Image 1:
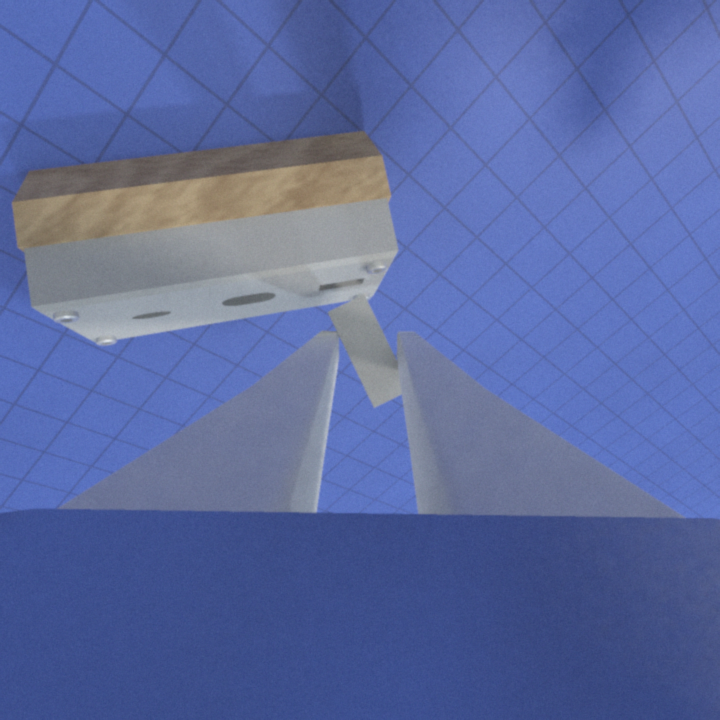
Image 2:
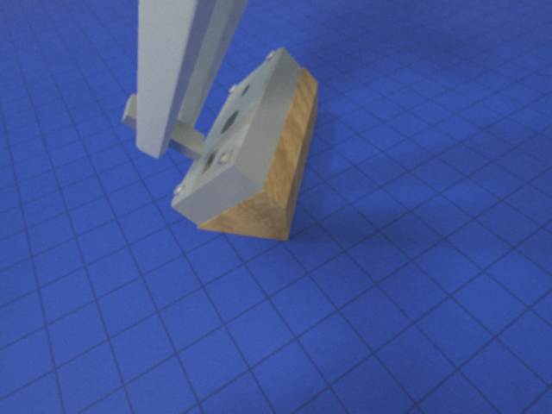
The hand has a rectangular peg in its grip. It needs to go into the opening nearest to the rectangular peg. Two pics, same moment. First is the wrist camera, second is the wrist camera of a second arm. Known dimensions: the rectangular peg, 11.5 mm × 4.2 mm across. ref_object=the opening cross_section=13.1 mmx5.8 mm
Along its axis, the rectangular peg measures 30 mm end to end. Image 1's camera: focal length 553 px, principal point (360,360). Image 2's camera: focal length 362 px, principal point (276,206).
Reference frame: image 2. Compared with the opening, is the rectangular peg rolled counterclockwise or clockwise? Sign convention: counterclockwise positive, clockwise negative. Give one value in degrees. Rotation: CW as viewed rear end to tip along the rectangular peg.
7.8
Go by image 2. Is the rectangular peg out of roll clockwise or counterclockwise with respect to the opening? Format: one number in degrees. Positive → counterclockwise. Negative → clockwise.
7.8
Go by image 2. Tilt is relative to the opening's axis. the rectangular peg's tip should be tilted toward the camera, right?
yes
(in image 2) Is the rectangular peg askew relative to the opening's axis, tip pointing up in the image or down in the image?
Up
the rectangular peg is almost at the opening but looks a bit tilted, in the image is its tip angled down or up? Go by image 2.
its tip is angled up.
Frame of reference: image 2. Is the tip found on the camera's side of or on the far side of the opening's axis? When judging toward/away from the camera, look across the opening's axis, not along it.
Camera's side
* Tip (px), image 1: (346,304)
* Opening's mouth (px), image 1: (341,284)
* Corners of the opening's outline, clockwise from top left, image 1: (319,285), (364,278), (362,283), (318,291)
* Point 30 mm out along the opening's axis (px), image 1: (362,385)
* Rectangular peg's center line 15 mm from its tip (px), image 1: (369,351)
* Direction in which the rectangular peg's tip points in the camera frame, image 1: [-0.44, -0.90, 0.08]
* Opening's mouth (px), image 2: (210,160)
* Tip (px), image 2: (200,148)
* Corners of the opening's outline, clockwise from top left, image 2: (211,153), (219,147), (209,168), (200,174)
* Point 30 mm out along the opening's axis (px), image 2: (147,109)
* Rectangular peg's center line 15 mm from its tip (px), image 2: (166,129)
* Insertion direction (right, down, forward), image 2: [0.69, 0.58, 0.44]
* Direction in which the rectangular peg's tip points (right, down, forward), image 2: [0.72, 0.37, 0.59]
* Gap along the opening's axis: 7 mm
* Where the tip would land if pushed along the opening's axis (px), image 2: (213,158)
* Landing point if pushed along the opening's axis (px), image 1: (341,282)
